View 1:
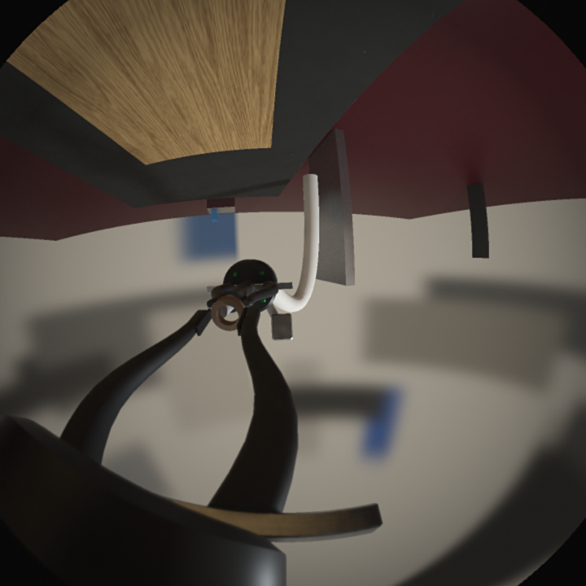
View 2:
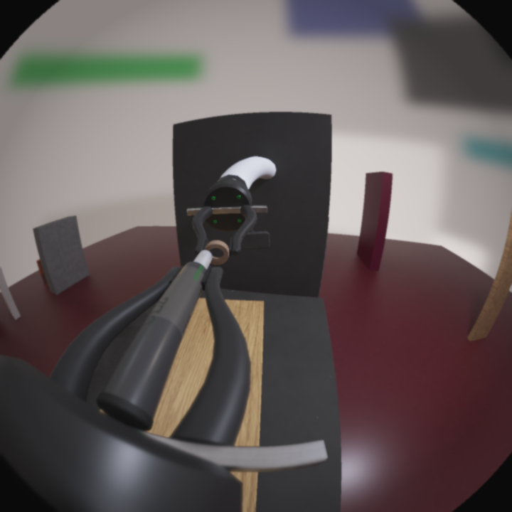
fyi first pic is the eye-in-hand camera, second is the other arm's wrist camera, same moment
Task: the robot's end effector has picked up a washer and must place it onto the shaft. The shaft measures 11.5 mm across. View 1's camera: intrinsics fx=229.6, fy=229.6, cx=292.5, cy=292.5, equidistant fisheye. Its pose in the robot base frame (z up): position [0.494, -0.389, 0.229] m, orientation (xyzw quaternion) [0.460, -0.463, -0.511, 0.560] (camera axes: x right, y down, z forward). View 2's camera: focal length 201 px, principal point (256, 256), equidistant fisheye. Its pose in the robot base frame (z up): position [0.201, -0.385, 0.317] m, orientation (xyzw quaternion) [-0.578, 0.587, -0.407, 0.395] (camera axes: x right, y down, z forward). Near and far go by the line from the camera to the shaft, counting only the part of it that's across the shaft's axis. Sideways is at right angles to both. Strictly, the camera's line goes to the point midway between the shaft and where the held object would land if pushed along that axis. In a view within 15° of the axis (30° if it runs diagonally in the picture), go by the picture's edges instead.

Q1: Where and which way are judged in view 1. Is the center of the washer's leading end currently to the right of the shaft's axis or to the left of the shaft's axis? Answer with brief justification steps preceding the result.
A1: Leading end at (229, 311), shaft at (219, 310)
Gap along the axis ≈ 4.9 mm
Pushed straight on, it lands at (231, 309)
Its miss has a component of 12.3 px to the right
Scale that way ≈ 1.48 px/mm
Offset = 12.3 / 1.48 = 8.3 mm
=> right
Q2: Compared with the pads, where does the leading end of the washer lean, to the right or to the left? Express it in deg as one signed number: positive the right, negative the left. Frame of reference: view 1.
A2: 0
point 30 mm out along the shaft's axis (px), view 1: (204, 322)
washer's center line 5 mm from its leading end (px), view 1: (227, 314)
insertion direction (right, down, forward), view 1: [-0.05, -0.13, 0.99]
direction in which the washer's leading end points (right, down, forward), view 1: [-0.02, -0.34, 0.94]
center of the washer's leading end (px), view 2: (216, 254)
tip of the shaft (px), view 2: (205, 256)
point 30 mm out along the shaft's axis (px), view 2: (212, 245)
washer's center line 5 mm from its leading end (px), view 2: (216, 251)
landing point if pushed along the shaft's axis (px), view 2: (215, 256)
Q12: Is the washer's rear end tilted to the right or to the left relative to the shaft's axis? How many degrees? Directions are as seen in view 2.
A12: 8 degrees left
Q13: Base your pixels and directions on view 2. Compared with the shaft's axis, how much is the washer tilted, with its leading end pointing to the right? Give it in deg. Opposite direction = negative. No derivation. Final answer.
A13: 8
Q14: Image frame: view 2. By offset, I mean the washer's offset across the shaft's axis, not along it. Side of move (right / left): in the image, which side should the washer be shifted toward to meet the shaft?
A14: Left
